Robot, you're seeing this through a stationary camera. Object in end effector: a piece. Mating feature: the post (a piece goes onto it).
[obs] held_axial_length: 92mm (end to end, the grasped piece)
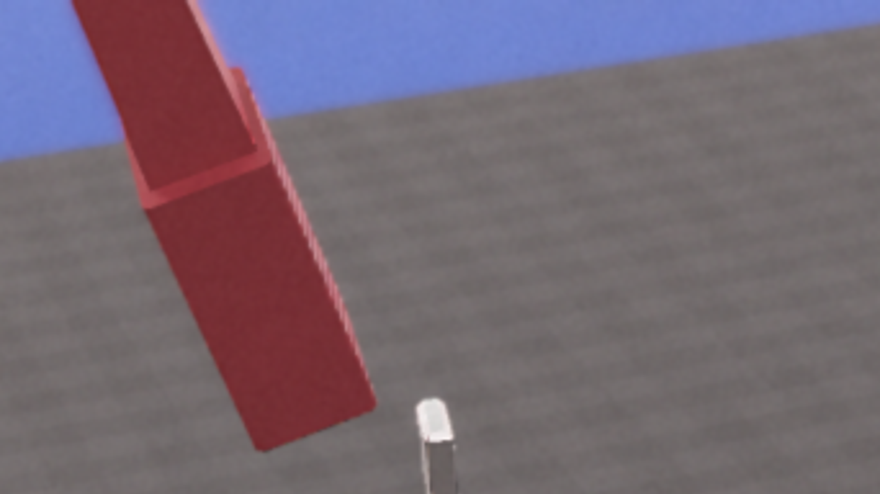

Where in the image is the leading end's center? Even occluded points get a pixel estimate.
[303, 381]

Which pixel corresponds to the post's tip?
[433, 415]

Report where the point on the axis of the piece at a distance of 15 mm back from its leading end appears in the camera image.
[210, 173]

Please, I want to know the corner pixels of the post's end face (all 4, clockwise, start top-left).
[422, 400], [437, 398], [445, 431], [430, 432]

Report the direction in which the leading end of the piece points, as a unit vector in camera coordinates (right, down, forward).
[0.23, 0.71, 0.67]

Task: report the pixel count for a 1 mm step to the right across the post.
16.8

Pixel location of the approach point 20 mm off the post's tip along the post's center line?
[399, 92]

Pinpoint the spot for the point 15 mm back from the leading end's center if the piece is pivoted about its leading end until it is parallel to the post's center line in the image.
[272, 137]

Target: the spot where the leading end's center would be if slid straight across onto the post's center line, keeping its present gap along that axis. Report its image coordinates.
[428, 367]

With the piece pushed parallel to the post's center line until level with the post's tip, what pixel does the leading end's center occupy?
[309, 429]

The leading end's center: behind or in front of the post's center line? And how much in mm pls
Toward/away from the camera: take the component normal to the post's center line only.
0.2 mm in front

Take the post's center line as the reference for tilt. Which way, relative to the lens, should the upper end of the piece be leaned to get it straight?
Away from the lens

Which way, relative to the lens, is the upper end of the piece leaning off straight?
Toward the lens

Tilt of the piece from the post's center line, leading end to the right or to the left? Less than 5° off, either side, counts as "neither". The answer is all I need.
right

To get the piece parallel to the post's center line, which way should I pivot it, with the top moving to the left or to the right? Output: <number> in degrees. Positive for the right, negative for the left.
14

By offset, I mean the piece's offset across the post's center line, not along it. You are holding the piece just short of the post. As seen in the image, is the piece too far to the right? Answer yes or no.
No

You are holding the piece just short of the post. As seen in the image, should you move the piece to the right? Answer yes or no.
Yes

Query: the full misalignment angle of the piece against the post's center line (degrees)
19
